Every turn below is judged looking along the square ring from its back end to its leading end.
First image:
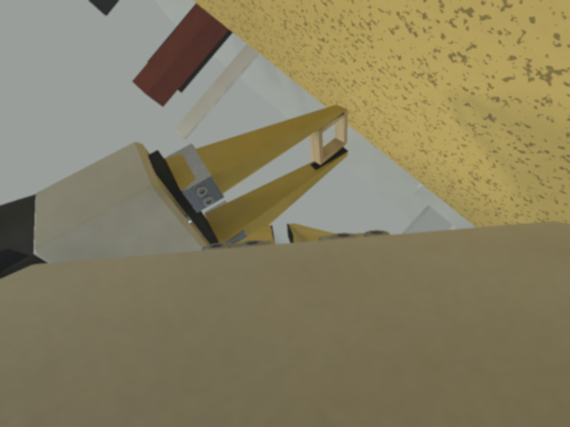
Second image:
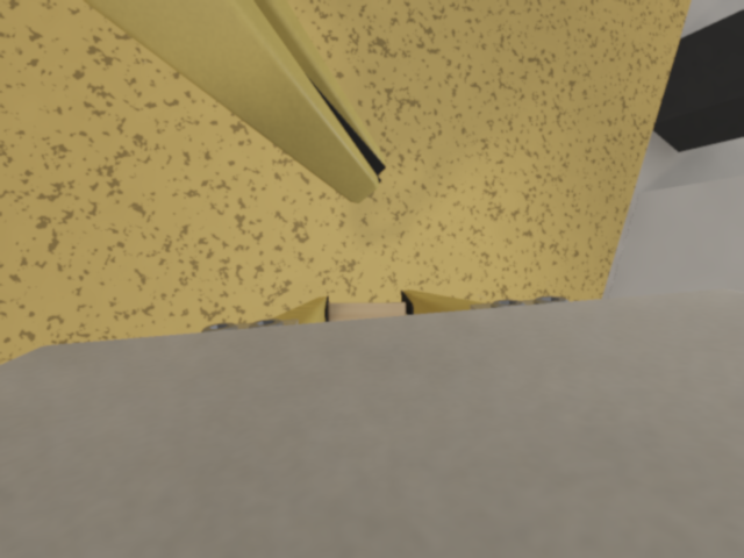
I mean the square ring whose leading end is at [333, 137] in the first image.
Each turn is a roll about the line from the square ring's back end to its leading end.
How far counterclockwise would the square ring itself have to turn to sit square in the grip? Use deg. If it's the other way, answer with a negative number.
-5
